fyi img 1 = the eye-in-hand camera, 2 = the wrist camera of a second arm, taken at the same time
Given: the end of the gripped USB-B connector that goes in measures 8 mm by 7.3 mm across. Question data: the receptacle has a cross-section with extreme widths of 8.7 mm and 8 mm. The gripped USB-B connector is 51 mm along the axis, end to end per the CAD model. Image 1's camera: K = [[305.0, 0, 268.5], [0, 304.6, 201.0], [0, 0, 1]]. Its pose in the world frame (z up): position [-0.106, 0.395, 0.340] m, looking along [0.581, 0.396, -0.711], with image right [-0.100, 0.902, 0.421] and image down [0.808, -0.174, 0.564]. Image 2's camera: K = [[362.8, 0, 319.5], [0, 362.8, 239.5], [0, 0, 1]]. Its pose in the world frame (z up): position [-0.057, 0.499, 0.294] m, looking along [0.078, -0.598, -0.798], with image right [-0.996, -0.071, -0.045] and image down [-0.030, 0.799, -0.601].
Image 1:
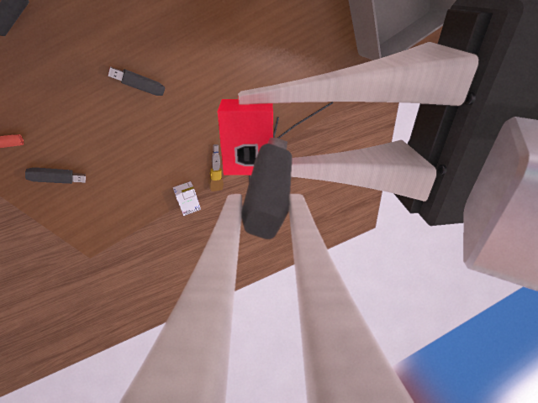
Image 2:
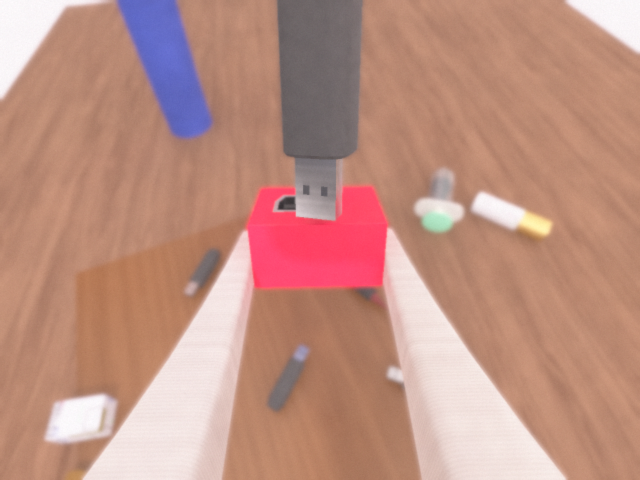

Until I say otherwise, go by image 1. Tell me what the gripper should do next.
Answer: Swing the gripped USB-B connector's rear end 5.9° to the right, pivoting on its leading end. Turn it 19.7° anticlockwise, as seen from its rear end. Shift the gripped USB-B connector 12.2 mm to the left and 5.9 mm away from the viewer. Then guide it straight in.
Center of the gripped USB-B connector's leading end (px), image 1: [275, 146]
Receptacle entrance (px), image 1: [246, 155]
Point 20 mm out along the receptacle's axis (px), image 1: [244, 179]
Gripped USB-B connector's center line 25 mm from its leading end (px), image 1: [270, 177]
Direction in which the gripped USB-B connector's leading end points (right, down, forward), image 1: [0.09, -0.58, 0.81]
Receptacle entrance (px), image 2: [297, 203]
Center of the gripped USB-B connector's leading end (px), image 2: [321, 213]
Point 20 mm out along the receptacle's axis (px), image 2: [293, 113]
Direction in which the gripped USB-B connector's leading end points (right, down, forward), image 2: [0.01, 0.92, 0.39]
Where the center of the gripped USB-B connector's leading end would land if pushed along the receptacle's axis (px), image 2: [321, 226]
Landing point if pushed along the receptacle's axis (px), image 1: [275, 143]
